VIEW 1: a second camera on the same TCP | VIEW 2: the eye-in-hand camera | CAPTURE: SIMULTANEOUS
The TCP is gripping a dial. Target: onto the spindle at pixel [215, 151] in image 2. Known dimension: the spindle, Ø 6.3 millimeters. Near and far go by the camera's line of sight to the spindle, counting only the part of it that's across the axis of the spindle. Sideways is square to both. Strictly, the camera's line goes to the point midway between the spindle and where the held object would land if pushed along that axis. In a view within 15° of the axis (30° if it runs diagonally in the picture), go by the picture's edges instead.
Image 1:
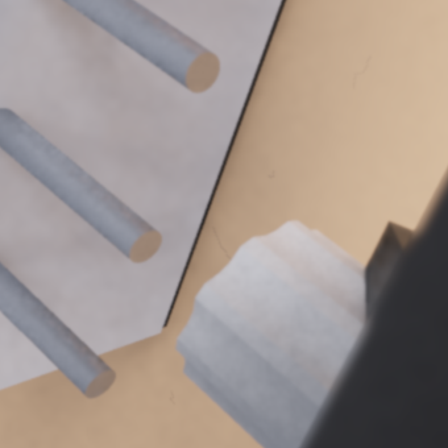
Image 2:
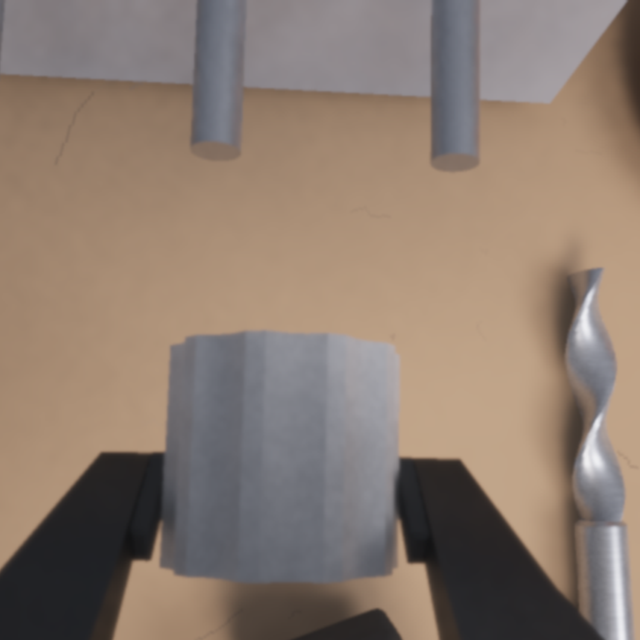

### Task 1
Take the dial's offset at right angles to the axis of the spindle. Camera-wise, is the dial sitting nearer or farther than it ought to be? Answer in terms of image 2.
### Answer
nearer

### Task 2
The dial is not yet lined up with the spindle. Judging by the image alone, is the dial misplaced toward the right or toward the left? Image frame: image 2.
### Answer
Toward the right
